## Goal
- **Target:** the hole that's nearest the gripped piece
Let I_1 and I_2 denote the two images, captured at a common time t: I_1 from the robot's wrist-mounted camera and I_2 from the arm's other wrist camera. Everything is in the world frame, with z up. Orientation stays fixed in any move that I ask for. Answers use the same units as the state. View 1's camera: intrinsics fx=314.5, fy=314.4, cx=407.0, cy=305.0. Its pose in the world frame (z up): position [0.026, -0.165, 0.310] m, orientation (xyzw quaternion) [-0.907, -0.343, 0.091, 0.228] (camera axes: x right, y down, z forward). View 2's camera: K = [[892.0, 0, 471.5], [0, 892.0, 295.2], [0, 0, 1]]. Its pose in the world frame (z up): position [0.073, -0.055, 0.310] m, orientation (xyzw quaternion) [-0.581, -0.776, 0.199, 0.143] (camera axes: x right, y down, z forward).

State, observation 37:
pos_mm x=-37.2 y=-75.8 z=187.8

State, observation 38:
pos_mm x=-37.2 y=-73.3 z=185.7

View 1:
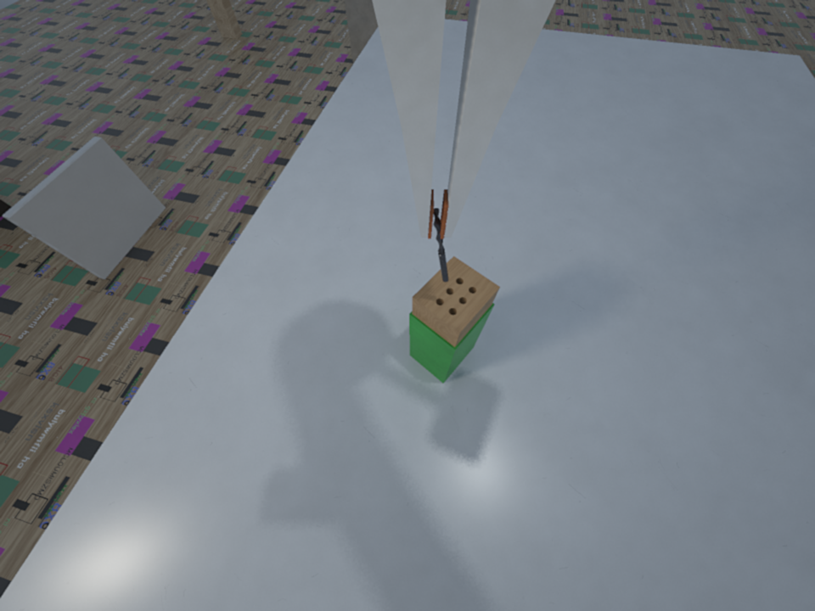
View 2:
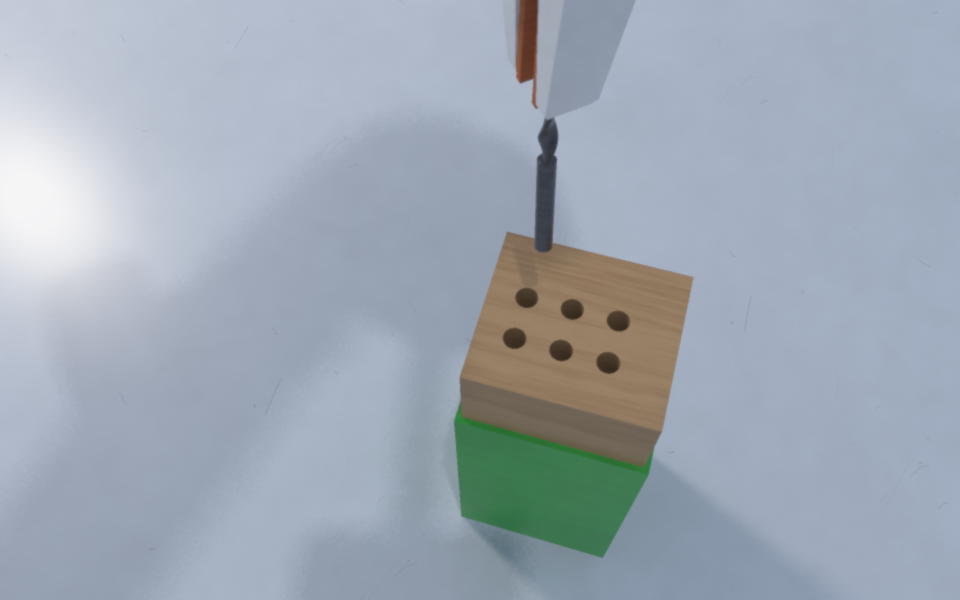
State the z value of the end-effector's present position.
185.7 mm

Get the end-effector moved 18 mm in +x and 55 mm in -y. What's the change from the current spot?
x=18.0 y=-55.0 z=0.0

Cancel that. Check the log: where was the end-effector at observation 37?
x=-37.2 y=-75.8 z=187.8
